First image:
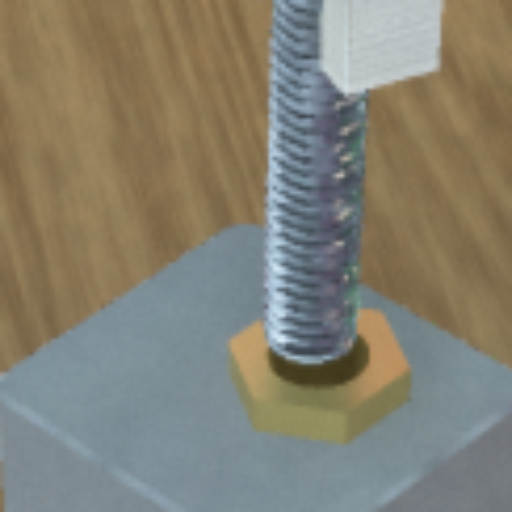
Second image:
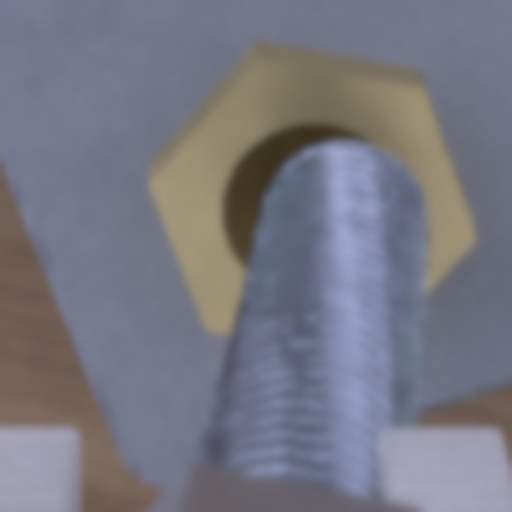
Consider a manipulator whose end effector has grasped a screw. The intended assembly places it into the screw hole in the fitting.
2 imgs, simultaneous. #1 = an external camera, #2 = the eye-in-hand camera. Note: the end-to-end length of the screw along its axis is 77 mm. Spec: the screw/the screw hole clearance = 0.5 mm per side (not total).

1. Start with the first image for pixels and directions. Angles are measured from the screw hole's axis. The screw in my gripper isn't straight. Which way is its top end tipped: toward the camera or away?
Toward the camera.

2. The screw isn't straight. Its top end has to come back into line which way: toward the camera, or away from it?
away

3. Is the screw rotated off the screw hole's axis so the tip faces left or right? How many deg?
left, 2°

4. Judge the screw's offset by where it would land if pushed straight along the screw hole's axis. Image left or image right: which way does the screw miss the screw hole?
Image left

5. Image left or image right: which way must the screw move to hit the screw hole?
Image right

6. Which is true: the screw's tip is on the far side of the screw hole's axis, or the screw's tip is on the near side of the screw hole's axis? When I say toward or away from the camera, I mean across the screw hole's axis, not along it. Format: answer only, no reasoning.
far side

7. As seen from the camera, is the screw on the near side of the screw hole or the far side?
far

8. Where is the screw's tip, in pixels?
(309, 333)

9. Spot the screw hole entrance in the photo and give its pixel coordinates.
(318, 354)

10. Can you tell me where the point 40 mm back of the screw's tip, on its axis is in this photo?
(319, 88)

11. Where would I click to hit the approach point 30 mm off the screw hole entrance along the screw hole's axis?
(316, 160)

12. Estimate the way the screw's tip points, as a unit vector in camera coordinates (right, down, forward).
[0.02, 0.75, 0.66]

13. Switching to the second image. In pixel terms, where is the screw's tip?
(347, 218)

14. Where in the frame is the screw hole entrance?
(313, 211)

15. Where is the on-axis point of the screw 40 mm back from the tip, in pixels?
(308, 441)

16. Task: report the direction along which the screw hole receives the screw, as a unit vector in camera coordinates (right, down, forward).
[-0.01, -0.30, 0.95]

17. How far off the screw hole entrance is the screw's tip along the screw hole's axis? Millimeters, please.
1.7 mm

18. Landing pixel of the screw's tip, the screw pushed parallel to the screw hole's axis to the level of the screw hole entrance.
(346, 210)

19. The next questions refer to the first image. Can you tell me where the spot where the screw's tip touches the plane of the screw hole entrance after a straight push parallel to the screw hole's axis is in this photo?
(309, 344)
